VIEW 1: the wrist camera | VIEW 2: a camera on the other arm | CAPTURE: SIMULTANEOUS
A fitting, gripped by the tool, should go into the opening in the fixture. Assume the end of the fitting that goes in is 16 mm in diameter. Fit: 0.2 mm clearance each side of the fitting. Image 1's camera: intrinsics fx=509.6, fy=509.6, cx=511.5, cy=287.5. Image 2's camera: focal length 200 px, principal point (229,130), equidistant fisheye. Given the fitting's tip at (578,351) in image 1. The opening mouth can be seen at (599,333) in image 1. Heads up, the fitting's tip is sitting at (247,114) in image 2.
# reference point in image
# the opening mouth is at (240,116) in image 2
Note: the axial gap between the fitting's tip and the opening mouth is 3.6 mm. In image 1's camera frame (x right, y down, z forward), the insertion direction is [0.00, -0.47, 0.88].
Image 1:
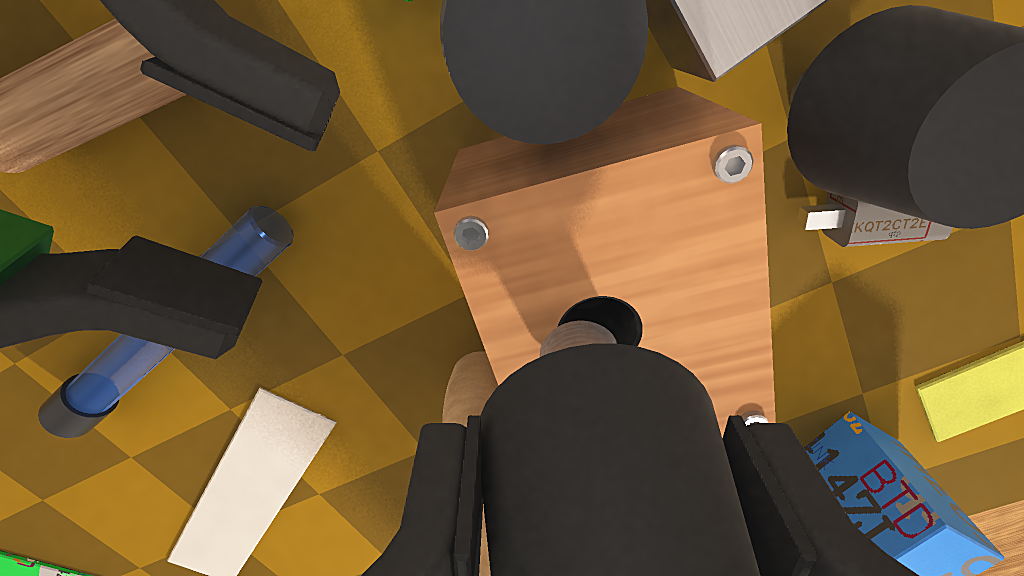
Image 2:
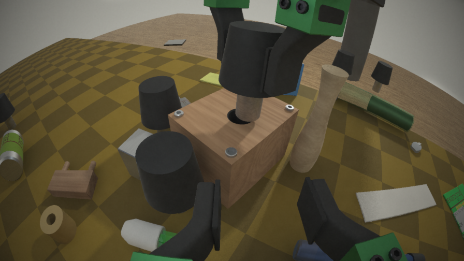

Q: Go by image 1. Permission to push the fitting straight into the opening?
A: No. Shift the fitting 5 mm right and 1 mm toward the camera. Then slide it straight in.
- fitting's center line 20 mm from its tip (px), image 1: (591,422)
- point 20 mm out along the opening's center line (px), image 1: (616,396)
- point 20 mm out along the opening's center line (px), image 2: (243,89)
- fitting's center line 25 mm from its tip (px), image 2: (252,79)
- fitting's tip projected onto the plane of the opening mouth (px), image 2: (247,118)
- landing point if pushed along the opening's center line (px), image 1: (576,341)
